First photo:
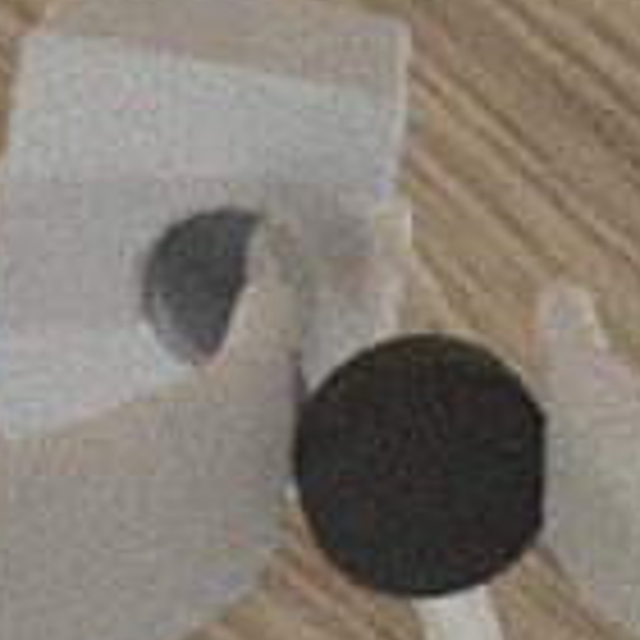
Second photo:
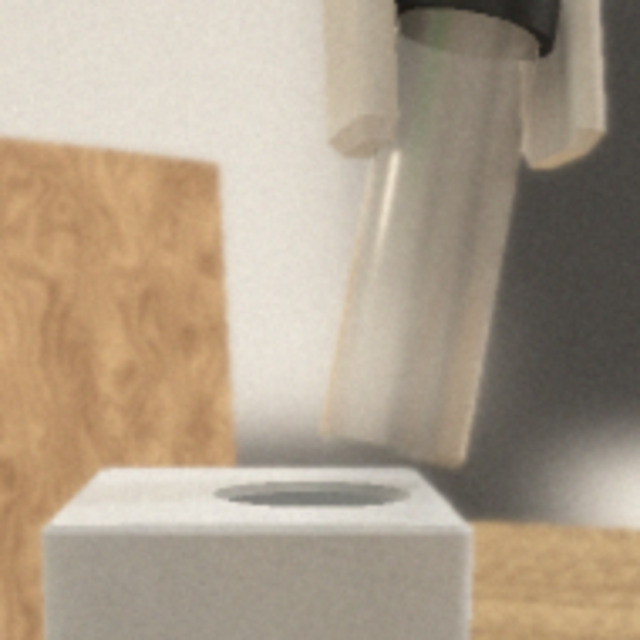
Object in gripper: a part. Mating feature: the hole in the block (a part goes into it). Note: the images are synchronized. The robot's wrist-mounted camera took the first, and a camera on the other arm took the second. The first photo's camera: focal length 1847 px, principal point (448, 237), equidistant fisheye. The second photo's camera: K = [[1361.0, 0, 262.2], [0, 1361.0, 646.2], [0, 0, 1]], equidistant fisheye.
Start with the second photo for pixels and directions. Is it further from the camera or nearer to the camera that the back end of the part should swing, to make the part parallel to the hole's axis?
nearer
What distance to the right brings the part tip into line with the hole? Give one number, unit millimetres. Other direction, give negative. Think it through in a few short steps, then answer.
Tip at (390, 454), hole at (312, 493)
Gap along the axis ≈ 3.3 mm
Pushed straight in, it lands at (389, 485)
Its miss has a component of 77.1 px to the right
Scale that way ≈ 9.5 px/mm
Offset = 77.1 / 9.5 = 8.1 mm
So: -8.1
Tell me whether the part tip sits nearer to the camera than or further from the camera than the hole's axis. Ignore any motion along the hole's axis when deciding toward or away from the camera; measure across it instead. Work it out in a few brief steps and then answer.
The second photo: tip at (390, 454), hole at (312, 493)
The first photo: tip at (324, 259), hole at (229, 298)
Let g be the gap along the axis, d the offset away from the second photo's camera, and s the offset to the right in the second photo
s ≈ 8.1 mm
In the second photo it looks 4.3 mm out along the axis: 0.99 g + 0.13 d = 4.3
In the first photo it looks -6.1 mm out along the axis: 0.37 g - 0.93 d - 0.02 s = -6.1
Solving: g = 3.3 mm, d = 7.7 mm
So: further
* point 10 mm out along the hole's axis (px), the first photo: (219, 335)
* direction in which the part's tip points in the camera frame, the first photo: [-0.21, -0.29, 0.93]
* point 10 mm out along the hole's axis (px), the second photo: (312, 396)
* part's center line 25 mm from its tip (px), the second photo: (433, 228)
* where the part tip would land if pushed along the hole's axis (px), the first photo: (326, 248)
